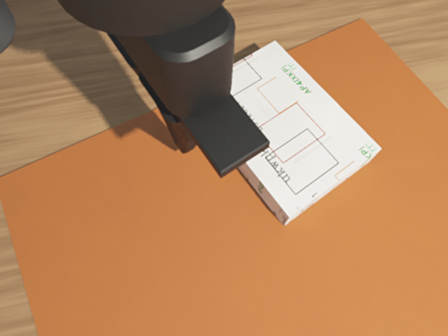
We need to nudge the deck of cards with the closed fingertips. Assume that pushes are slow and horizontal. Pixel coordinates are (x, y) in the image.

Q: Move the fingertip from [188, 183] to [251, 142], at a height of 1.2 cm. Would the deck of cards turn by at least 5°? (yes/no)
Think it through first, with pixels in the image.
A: In the image, it goes mostly right.
The center of mass is at [279, 125].
The push's line passes through the center of mass.
Pushing right, through the center of mass, slides it with almost no turn.
Answer: no
